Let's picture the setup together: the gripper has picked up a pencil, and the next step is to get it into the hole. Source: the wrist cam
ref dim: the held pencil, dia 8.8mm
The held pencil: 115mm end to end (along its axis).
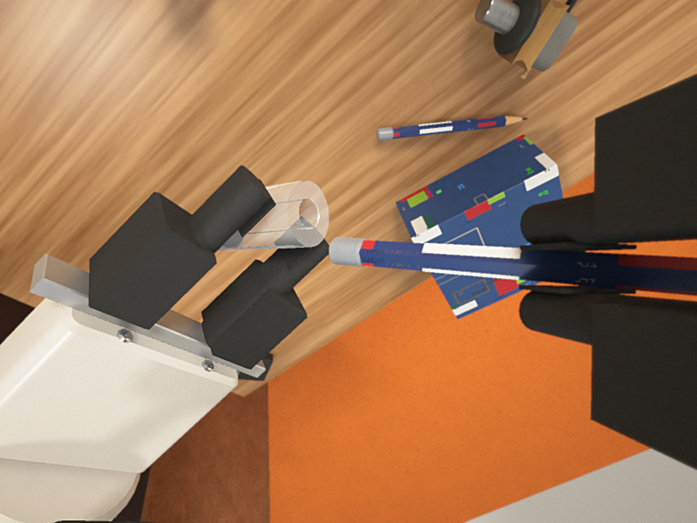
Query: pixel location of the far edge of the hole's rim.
[318, 213]

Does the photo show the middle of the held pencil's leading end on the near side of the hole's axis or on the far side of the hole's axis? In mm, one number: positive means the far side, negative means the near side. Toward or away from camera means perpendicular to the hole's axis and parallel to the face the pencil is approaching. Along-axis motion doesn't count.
-2.0

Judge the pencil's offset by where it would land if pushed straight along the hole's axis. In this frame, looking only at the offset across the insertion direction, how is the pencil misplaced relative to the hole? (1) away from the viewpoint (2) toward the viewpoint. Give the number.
2

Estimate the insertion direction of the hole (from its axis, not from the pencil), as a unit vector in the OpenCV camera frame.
[-0.83, 0.02, 0.56]

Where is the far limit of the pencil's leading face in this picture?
[340, 249]

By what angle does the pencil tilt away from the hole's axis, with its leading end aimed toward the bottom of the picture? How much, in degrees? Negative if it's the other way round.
-5

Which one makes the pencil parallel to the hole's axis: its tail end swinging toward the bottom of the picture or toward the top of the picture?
Up

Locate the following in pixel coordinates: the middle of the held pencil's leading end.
[334, 250]

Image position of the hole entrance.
[309, 213]

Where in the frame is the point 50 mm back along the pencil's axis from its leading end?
[498, 262]

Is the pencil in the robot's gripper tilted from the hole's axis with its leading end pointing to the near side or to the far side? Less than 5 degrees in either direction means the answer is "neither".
neither

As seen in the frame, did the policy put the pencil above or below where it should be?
Below

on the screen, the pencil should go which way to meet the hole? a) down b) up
b

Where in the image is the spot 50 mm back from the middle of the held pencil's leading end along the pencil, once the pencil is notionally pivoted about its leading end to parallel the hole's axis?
[498, 244]

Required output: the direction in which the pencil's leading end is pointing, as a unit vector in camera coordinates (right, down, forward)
[-0.84, -0.07, 0.54]

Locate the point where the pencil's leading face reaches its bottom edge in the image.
[334, 261]

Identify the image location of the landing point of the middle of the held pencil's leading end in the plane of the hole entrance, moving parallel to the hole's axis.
[308, 251]
